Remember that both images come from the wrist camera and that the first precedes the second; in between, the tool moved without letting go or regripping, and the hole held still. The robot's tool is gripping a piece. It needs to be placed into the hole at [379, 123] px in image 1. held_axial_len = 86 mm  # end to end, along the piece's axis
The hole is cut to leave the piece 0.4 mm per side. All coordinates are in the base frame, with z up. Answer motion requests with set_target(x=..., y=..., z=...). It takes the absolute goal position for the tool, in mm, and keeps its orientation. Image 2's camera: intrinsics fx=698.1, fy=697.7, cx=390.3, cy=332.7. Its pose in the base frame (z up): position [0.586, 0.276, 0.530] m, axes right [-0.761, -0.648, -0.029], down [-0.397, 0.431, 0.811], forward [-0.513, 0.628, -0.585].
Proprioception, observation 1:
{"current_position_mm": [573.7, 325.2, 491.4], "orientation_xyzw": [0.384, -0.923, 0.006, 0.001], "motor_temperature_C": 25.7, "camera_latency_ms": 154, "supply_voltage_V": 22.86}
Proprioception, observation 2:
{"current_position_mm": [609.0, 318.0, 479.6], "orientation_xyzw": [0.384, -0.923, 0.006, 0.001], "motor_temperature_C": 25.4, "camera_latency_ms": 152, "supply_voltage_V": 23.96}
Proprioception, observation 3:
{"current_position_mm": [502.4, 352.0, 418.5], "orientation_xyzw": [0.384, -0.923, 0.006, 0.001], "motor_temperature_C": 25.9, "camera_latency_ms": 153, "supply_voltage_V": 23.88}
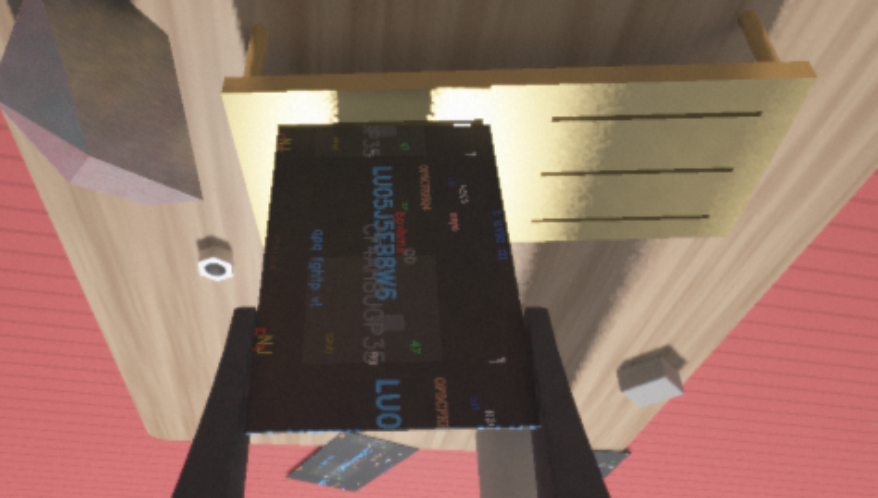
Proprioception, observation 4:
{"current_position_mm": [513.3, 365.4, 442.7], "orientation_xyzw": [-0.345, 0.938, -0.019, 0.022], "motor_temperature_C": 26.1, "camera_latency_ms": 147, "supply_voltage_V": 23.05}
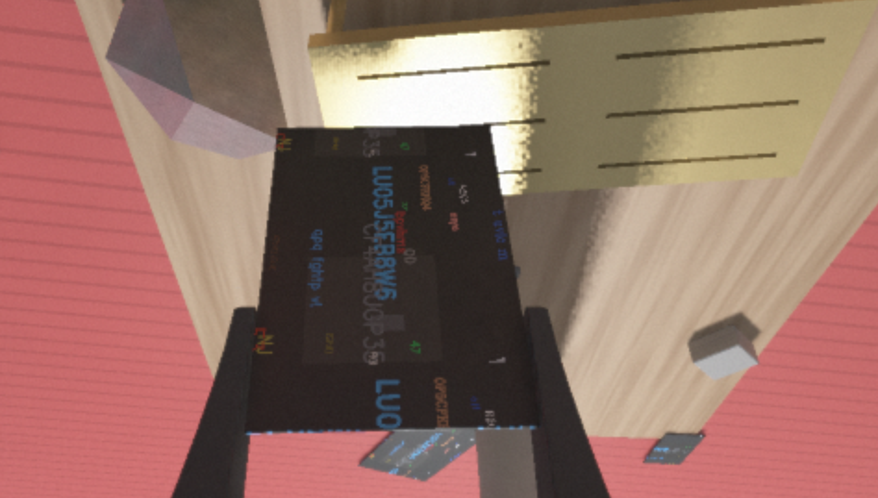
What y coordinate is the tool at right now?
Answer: 365.4
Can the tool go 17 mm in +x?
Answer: set_target(x=530.3, y=365.4, z=442.7)
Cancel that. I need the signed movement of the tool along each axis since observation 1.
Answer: [-60.4, 40.2, -48.7]
